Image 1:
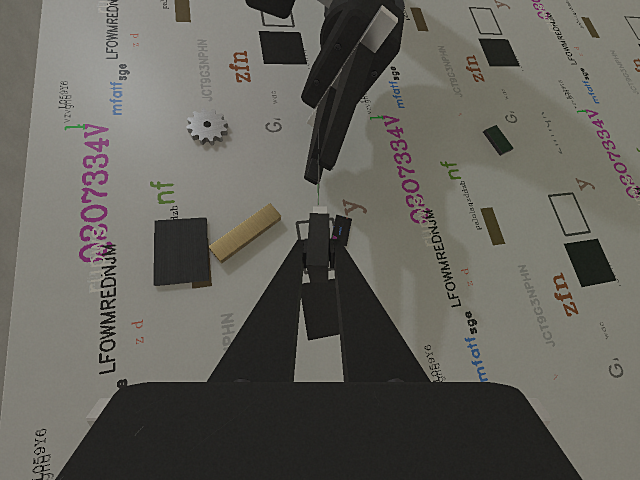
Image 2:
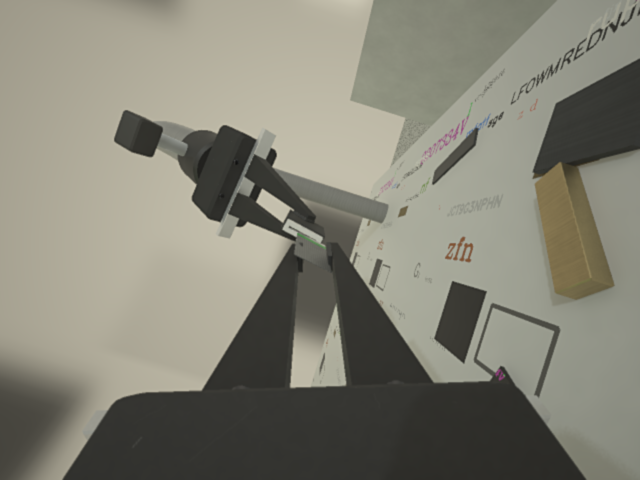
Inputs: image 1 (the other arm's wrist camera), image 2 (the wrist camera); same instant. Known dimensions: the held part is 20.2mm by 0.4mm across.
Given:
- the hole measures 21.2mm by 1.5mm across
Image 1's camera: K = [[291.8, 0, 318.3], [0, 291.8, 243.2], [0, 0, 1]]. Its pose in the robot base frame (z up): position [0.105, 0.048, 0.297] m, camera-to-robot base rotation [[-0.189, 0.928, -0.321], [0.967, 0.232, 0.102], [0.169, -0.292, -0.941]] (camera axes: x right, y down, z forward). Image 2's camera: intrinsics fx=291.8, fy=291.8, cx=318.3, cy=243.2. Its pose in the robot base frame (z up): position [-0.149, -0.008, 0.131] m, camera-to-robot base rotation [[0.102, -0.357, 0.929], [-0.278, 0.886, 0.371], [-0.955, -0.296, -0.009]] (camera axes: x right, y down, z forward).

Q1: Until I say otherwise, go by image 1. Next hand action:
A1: Tilt the held part's rear end 2° to the right, pivoting on its tip. Move the held part 2.1 mm to the right and 5.4 mm toward the viewer. Then slide it straight in.
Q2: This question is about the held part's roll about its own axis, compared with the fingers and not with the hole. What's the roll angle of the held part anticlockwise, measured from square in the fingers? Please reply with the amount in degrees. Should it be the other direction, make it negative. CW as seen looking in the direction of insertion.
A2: -30
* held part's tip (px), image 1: [318, 207]
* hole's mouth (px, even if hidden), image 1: [321, 218]
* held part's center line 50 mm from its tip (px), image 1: [319, 143]
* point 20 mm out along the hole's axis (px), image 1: [322, 189]
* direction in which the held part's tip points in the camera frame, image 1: [-0.01, 0.92, -0.40]
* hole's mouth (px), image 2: [302, 234]
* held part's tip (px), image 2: [311, 238]
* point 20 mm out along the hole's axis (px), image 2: [301, 242]
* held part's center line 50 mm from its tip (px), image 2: [313, 261]
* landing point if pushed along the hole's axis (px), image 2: [311, 234]
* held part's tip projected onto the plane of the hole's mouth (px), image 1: [317, 222]
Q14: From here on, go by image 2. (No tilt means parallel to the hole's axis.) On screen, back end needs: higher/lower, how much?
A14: Lower, 2°
